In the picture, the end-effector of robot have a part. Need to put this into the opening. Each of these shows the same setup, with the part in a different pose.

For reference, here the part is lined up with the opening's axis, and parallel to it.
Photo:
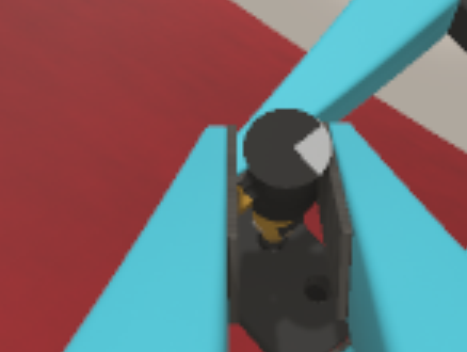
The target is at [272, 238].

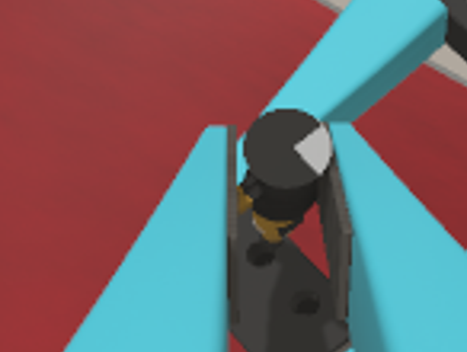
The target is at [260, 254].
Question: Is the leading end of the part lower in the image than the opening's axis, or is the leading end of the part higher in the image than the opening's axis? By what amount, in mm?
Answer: Higher, 2.2 mm

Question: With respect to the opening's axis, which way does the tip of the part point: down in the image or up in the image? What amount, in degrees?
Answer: Down, 0.4 degrees

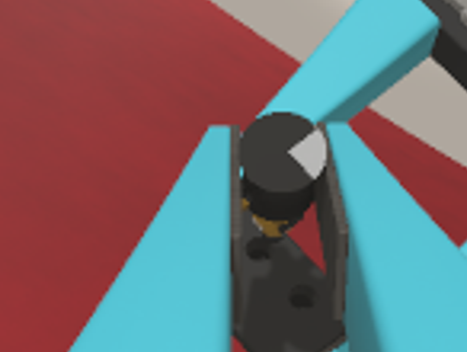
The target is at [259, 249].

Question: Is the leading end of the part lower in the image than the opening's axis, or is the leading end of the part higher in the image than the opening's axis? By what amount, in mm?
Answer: Higher, 1.1 mm

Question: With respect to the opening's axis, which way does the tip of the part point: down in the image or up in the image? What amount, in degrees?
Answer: Up, 2.5 degrees

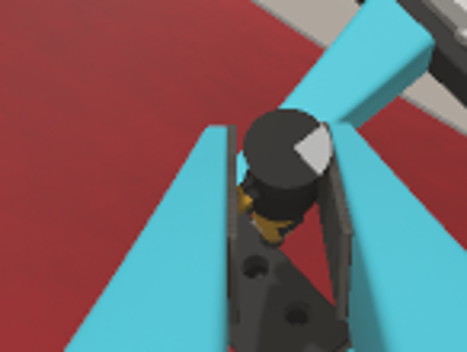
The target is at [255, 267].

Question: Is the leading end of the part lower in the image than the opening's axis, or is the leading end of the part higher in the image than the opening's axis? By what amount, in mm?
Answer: Higher, 2.8 mm

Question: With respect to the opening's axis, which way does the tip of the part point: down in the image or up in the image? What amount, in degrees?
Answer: Down, 0.2 degrees

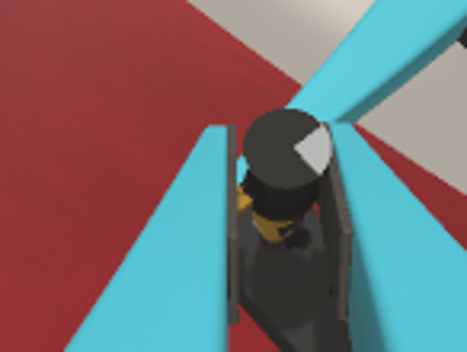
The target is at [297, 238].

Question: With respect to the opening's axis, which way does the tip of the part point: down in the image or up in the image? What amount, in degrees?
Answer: Down, 0.1 degrees

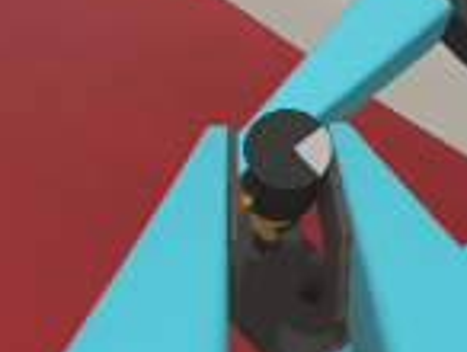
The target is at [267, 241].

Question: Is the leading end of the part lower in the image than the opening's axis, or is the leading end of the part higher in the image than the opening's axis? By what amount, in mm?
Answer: 0.0 mm

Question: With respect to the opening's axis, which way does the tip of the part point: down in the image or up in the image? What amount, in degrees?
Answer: Up, 0.3 degrees

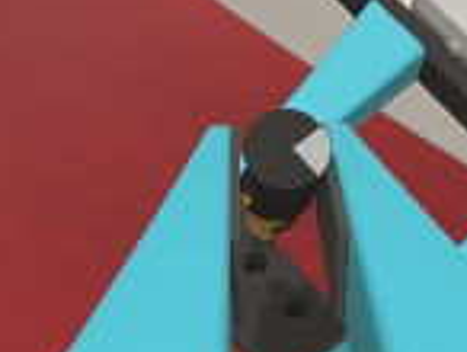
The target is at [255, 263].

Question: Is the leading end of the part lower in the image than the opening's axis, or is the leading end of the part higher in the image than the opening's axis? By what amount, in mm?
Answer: 0.0 mm

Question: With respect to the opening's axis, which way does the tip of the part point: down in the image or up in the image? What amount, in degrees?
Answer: Up, 0.3 degrees
